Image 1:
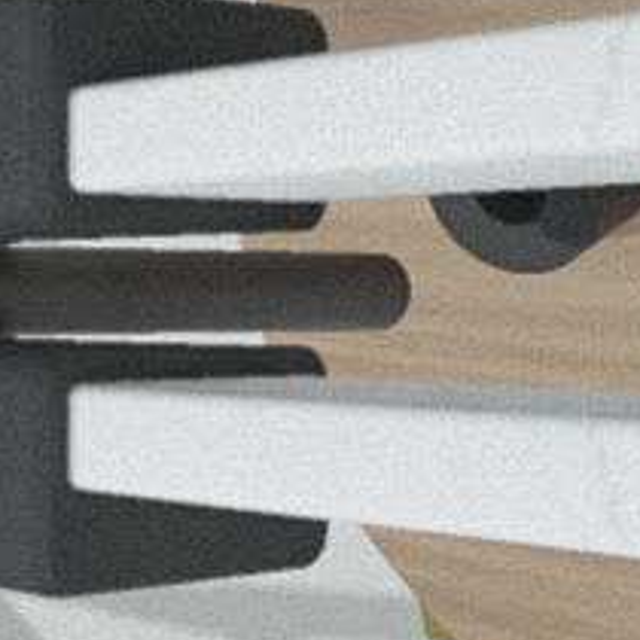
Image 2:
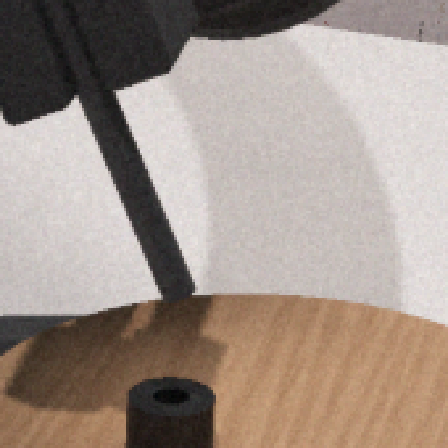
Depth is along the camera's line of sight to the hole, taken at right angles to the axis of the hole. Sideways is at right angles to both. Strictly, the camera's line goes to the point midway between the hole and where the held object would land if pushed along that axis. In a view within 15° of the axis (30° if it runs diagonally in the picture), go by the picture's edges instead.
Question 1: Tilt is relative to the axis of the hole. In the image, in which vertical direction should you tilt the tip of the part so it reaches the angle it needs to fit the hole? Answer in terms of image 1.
Up
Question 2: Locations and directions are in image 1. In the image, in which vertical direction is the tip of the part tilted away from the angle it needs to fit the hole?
Down
